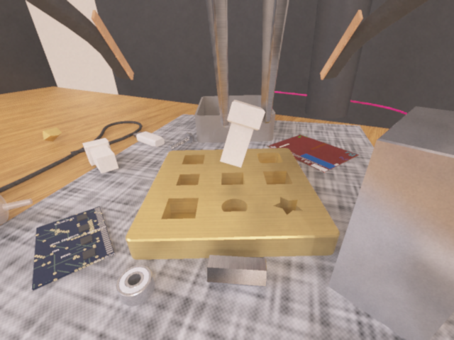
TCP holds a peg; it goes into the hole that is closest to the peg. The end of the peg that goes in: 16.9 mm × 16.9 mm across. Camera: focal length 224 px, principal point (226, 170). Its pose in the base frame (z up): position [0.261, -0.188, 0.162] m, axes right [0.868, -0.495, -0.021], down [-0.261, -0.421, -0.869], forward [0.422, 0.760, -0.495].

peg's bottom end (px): (231, 161)
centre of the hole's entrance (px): (232, 178)
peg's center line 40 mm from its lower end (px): (246, 112)
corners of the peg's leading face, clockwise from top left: (221, 155), (241, 160), (241, 167), (220, 161)
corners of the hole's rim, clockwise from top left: (221, 172), (243, 172), (245, 184), (221, 184)
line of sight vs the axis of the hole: 58 degrees
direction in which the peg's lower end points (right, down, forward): [-0.28, 0.90, 0.34]
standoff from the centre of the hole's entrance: 17.2 mm
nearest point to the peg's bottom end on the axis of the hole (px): (232, 160)
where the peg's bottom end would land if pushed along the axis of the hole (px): (231, 179)
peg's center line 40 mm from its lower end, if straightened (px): (230, 111)

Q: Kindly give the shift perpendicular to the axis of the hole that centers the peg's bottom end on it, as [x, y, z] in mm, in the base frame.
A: [1.6, 0.2, 0.0]

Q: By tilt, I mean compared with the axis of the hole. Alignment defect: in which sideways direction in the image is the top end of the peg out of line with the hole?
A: Right

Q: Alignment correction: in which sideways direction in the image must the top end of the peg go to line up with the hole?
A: Left

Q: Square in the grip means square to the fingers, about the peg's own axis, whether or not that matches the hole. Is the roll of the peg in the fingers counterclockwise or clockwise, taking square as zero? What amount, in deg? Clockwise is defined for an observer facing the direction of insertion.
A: clockwise, 17 degrees

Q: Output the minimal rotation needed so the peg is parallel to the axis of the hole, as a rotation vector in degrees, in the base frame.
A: [-1, -19, 0]

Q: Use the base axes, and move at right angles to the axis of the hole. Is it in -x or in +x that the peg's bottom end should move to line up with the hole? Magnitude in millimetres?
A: +x, 1.6 mm

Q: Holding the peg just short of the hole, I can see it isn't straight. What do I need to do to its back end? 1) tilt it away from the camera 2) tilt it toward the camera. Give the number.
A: 2

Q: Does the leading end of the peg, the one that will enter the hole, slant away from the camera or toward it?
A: toward
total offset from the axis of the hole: 1.6 mm
